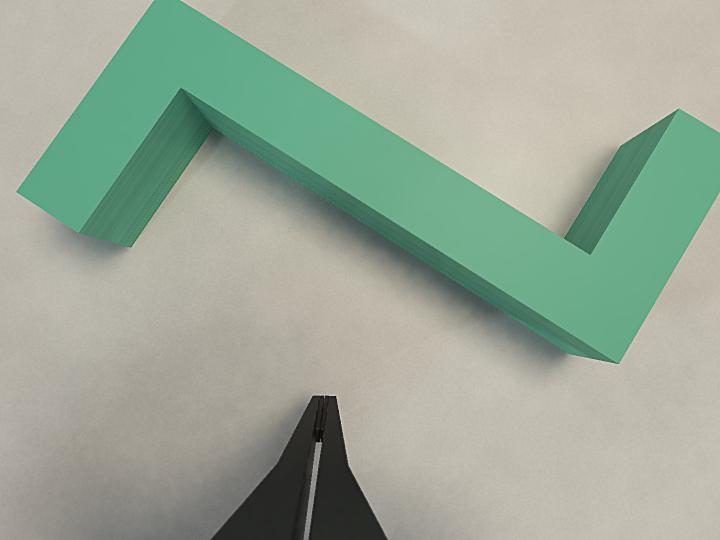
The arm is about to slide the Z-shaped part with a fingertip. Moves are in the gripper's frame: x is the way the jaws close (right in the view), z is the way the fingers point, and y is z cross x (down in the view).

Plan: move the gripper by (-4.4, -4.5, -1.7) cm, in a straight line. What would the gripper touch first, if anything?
Nothing
